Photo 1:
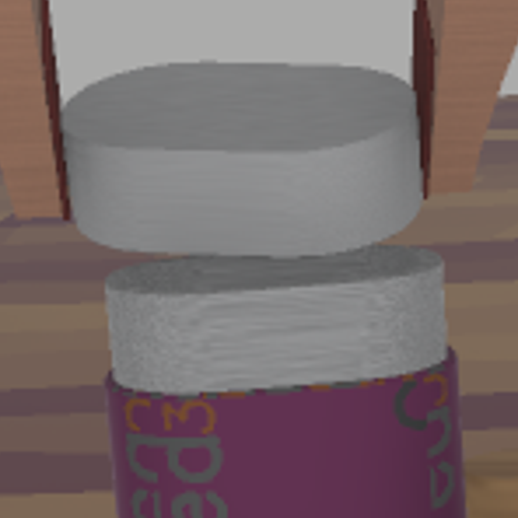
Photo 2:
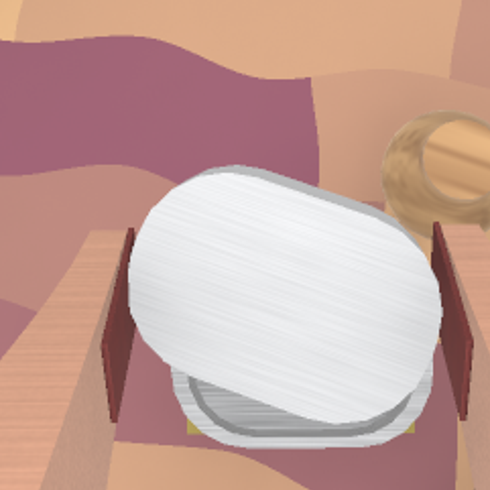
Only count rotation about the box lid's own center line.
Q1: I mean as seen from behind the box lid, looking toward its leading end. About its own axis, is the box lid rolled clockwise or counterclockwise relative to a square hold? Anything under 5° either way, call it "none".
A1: clockwise
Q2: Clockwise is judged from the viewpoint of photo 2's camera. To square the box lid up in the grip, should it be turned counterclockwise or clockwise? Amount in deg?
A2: counterclockwise, 20°
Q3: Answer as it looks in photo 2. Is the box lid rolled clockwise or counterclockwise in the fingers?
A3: clockwise
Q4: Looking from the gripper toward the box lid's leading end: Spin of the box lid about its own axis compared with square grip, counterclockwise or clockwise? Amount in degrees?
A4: clockwise, 20°
